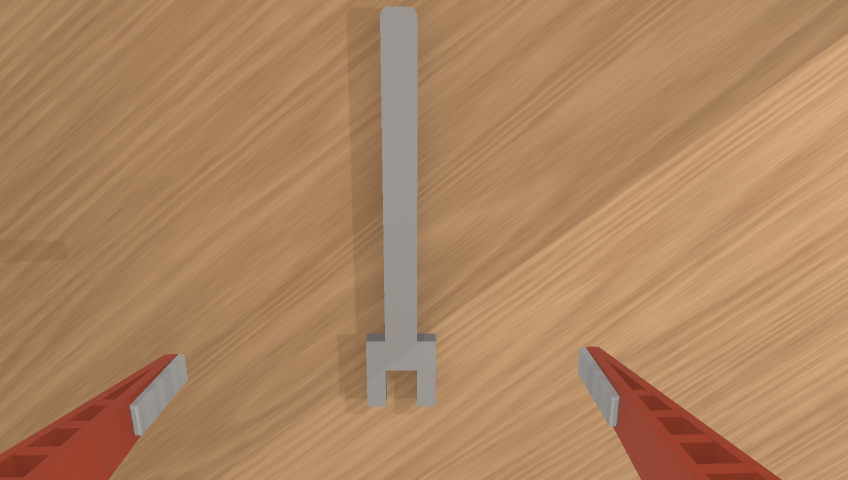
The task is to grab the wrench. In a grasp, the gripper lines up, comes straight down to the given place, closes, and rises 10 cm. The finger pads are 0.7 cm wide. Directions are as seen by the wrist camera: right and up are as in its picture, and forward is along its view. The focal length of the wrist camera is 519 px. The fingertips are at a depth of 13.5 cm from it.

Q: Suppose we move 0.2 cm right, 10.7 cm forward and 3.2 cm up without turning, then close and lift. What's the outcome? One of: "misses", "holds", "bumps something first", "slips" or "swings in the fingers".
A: holds
